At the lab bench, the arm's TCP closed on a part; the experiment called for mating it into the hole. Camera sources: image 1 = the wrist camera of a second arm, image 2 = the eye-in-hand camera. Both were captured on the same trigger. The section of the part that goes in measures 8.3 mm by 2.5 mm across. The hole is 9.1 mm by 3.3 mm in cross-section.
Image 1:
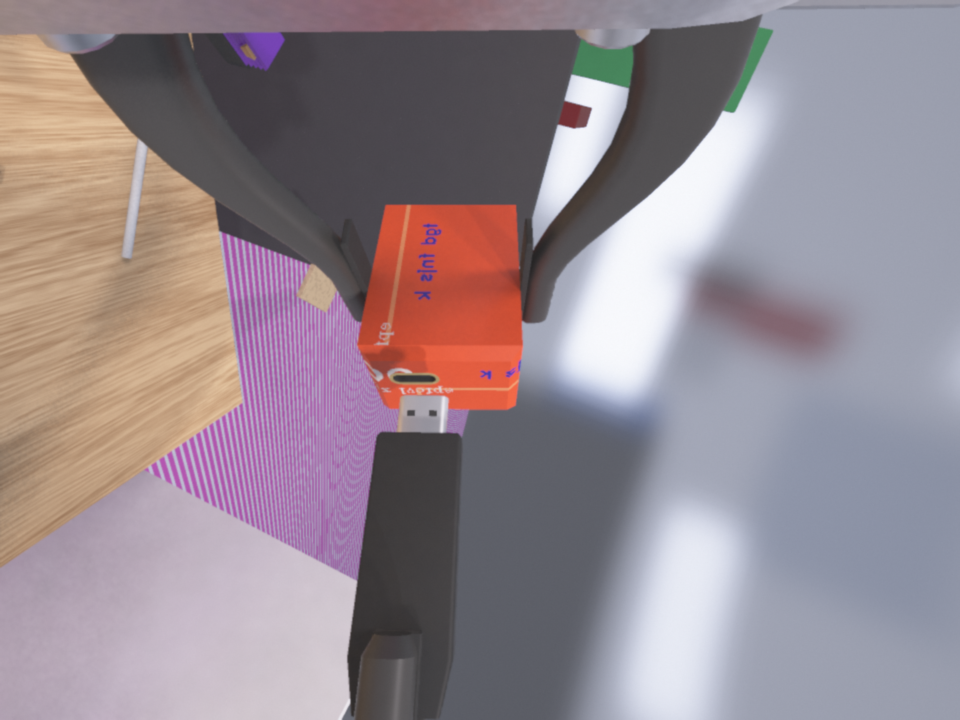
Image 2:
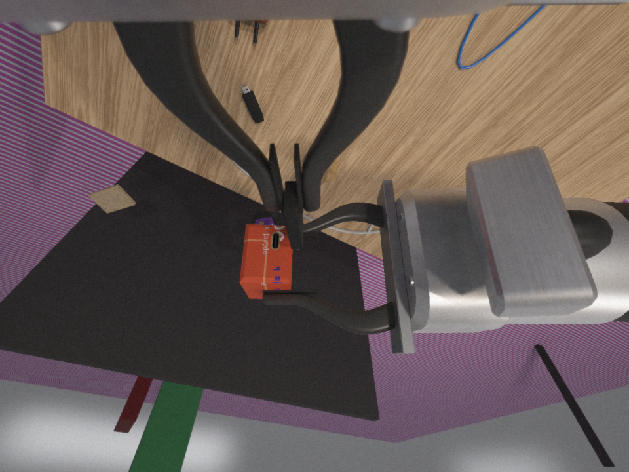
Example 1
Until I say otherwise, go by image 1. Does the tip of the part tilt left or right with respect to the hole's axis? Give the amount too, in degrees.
1 degree left
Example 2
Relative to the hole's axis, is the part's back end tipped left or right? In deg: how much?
1 degree right
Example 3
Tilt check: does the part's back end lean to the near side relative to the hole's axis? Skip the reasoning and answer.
No
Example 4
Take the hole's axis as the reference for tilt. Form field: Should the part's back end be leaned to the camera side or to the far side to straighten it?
The back end should be leaned 6° to the camera side.
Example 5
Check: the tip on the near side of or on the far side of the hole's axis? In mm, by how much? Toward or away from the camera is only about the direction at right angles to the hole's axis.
12.2 mm to the near side
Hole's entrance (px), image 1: (414, 378)
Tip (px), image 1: (424, 397)
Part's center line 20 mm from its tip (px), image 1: (414, 520)
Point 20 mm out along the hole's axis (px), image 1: (403, 472)
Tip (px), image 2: (298, 242)
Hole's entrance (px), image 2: (275, 240)
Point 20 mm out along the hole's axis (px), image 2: (274, 224)
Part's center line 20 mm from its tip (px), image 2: (295, 223)
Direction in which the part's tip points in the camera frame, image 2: [0.01, 0.41, 0.91]
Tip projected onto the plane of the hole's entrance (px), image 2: (297, 249)
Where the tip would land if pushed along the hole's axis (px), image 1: (429, 347)
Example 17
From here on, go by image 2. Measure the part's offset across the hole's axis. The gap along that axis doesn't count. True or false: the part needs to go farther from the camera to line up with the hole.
True
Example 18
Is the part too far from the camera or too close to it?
Too close to the camera, by 4.7 mm.
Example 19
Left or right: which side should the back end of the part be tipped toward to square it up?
Right
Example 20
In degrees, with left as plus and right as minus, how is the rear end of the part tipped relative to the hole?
+6°
